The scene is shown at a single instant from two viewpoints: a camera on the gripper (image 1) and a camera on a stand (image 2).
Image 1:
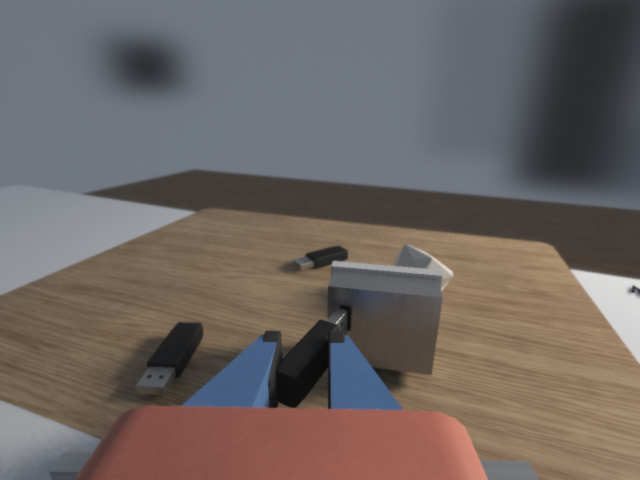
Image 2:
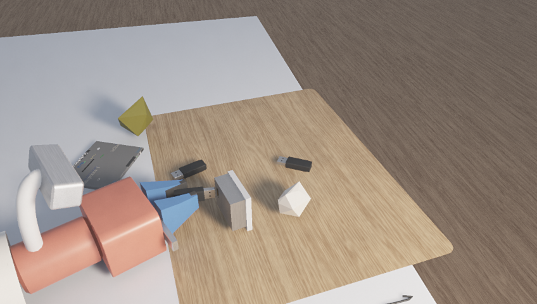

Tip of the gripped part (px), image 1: [342, 320]
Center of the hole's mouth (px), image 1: [345, 318]
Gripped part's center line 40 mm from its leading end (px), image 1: [290, 382]
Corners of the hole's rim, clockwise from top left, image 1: [340, 305], [351, 306], [350, 331], [339, 329]
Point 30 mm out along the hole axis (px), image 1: [333, 365]
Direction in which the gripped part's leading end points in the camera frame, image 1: [0.49, -0.33, 0.81]
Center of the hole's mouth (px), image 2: [217, 192]
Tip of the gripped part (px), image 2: [215, 192]
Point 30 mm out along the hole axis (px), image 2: [191, 200]
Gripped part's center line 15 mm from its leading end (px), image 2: [201, 193]
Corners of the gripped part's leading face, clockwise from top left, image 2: [214, 186], [215, 194], [215, 197], [214, 189]
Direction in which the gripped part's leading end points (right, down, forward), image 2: [0.99, -0.10, 0.11]
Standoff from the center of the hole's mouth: 2.6 mm
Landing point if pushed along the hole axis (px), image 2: [217, 191]
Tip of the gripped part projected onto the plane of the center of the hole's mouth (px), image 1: [343, 317]
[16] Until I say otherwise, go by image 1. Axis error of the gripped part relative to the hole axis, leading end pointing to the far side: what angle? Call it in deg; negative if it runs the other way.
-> -4
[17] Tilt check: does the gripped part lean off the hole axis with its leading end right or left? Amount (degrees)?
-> Right, 17 degrees
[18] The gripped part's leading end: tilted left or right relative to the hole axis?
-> Right
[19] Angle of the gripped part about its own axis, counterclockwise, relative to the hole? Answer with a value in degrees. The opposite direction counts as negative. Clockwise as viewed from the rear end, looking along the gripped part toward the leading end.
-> 0
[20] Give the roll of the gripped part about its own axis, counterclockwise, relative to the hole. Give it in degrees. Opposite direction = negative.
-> 0
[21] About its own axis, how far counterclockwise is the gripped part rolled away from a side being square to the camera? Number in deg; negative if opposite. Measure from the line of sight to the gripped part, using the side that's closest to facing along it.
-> 31
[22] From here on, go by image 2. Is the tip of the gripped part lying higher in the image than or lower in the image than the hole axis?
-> Higher
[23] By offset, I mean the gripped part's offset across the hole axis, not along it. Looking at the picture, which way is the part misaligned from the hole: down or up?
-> Up
